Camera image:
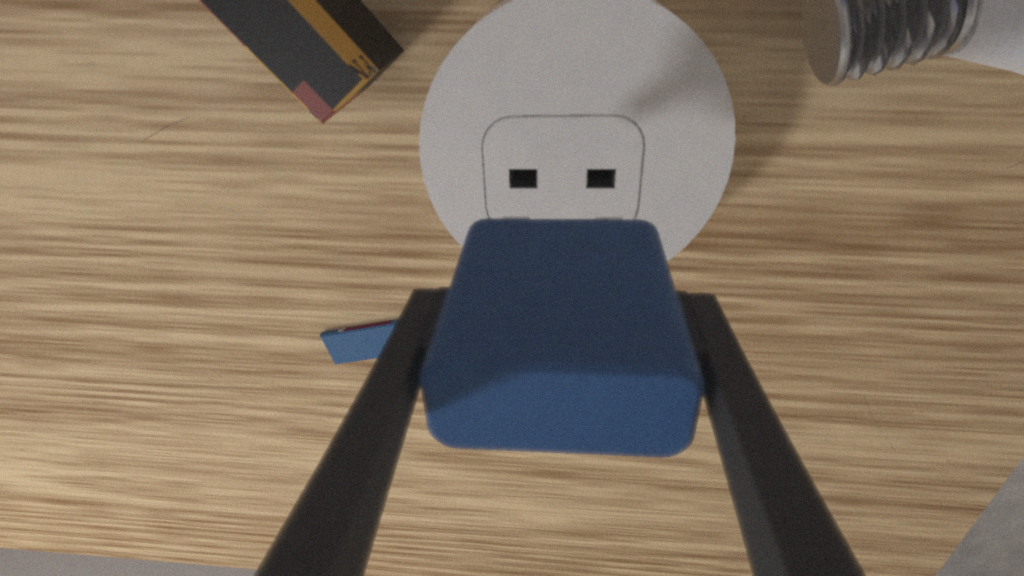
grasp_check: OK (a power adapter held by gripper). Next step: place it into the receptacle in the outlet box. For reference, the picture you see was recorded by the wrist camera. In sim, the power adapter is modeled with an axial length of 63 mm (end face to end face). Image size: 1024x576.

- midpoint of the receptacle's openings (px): (561, 178)
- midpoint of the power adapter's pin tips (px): (562, 223)
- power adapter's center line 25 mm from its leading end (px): (560, 278)
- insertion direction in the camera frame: [0.08, -0.54, 0.84]
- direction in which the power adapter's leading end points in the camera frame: [0.08, -0.54, 0.84]
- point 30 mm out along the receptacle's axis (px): (560, 225)
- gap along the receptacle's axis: 2.9 cm
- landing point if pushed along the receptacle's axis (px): (562, 177)
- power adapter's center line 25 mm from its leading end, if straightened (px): (561, 278)
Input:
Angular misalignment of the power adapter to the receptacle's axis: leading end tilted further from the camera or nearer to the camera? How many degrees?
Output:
0°
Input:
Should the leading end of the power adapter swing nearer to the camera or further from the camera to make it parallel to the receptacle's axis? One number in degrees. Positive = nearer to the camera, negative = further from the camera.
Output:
0
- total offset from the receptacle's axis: 0.0 cm
